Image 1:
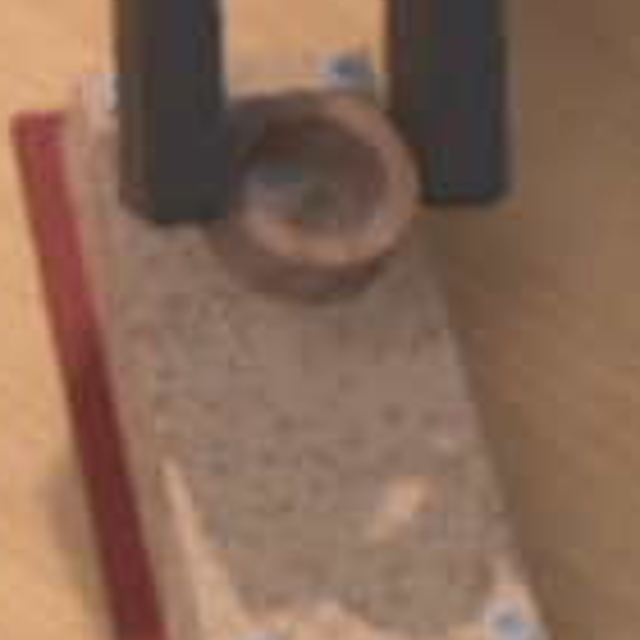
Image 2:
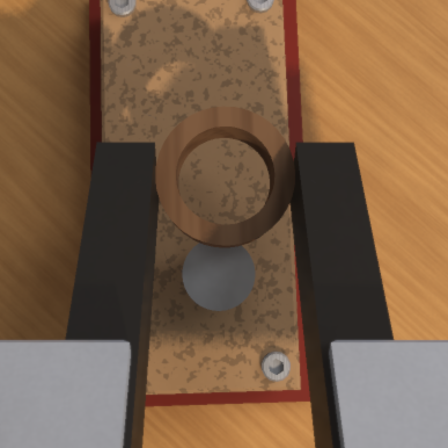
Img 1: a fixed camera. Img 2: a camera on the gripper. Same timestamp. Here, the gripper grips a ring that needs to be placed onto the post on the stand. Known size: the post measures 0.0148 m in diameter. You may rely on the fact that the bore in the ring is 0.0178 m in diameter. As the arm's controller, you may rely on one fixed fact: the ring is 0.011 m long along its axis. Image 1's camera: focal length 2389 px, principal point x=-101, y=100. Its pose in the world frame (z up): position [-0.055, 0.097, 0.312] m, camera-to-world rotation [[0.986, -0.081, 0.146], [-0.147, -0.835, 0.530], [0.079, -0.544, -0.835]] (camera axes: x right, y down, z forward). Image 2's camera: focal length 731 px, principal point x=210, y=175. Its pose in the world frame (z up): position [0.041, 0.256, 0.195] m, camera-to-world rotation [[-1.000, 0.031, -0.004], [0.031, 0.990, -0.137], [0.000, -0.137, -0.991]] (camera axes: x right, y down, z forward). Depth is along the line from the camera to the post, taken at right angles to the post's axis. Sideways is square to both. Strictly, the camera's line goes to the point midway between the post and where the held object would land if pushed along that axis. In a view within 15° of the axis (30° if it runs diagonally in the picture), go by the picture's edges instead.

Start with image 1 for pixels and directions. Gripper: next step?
Shift the ring 7.9 mm to the left and 15.6 mm further from the camera. Then slide it straight on.
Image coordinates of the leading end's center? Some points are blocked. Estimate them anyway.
x=296, y=220
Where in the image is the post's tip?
x=263, y=140
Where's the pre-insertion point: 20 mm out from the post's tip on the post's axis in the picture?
x=295, y=56
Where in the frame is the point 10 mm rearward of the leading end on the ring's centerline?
x=314, y=180
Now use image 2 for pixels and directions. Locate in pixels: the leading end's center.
x=224, y=183
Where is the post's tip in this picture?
x=218, y=273
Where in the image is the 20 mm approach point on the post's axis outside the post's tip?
x=220, y=273
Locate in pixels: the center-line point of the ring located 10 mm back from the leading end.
x=225, y=175
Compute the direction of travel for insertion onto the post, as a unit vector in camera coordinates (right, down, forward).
[0.00, 0.14, 0.99]
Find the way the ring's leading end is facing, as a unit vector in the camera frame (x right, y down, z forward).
[0.00, 0.14, 0.99]
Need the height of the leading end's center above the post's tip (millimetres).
8.6 mm
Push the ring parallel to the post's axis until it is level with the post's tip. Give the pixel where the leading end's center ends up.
x=223, y=188
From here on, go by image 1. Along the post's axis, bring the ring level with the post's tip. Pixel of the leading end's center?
x=282, y=254
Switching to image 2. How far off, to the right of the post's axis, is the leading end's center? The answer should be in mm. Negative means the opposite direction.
1.0
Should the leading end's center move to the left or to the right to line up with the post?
Left
